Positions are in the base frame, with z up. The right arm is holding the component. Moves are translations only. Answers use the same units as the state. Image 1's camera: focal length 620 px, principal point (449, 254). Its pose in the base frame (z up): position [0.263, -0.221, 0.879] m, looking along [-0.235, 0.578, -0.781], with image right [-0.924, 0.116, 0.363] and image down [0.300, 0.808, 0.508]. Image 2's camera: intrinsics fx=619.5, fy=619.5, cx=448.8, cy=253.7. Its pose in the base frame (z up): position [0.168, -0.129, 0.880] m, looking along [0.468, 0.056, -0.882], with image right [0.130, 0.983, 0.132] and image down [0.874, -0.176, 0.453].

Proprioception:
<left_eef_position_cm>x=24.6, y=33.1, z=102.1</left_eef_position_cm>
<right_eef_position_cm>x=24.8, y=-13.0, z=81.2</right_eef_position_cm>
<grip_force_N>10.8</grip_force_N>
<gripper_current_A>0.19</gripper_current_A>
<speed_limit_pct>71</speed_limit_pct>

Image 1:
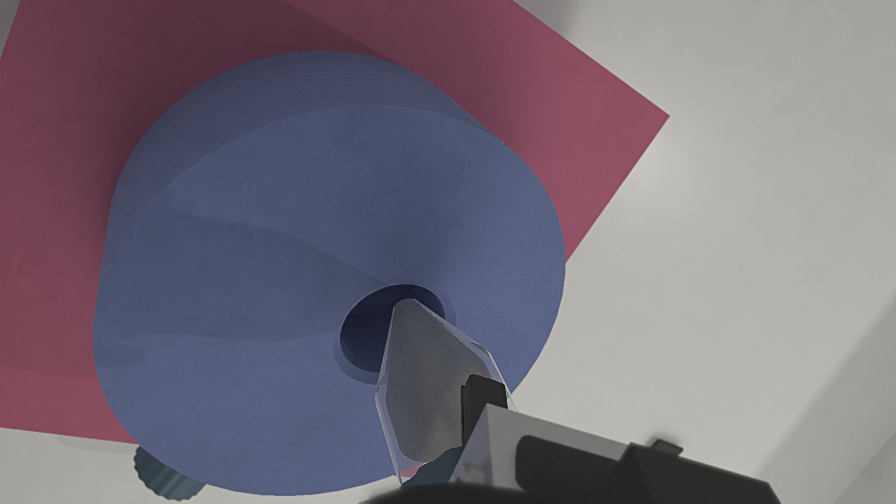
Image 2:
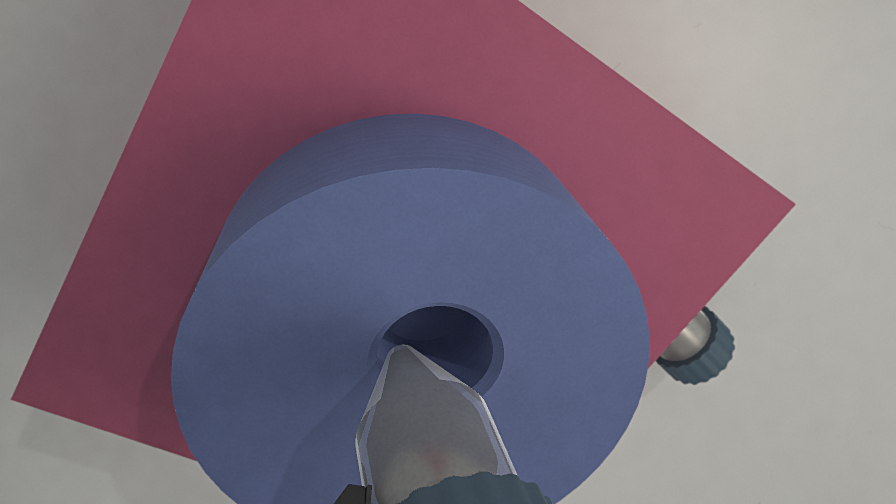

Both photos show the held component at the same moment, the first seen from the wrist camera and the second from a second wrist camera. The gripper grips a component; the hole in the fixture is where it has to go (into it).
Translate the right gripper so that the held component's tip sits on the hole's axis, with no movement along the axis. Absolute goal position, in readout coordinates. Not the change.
x=25.1, y=-12.3, z=81.2
